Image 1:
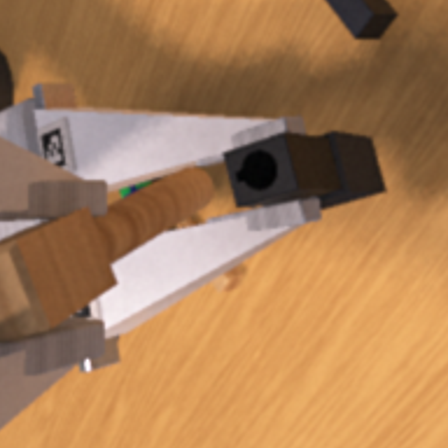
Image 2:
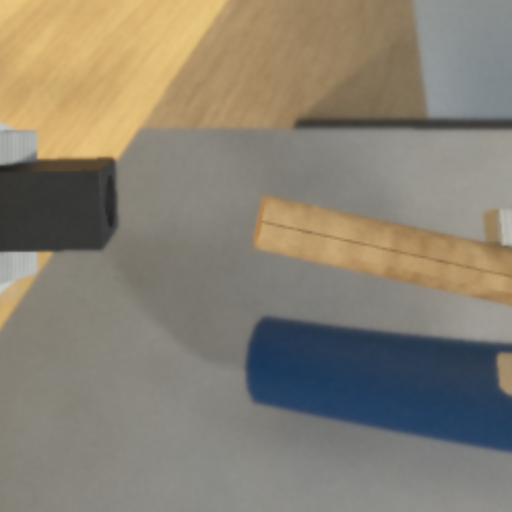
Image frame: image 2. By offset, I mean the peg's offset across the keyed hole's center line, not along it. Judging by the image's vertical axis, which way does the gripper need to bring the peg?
Up

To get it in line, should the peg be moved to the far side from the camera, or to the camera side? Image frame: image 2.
To the far side from the camera, 3.1 mm.

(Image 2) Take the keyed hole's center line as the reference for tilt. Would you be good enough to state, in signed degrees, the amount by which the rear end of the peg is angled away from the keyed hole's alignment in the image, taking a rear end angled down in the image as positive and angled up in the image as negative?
+13.3°

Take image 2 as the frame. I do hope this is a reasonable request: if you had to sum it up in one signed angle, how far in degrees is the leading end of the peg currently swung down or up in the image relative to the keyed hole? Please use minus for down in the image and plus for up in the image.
+13.3°

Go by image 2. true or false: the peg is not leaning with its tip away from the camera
true
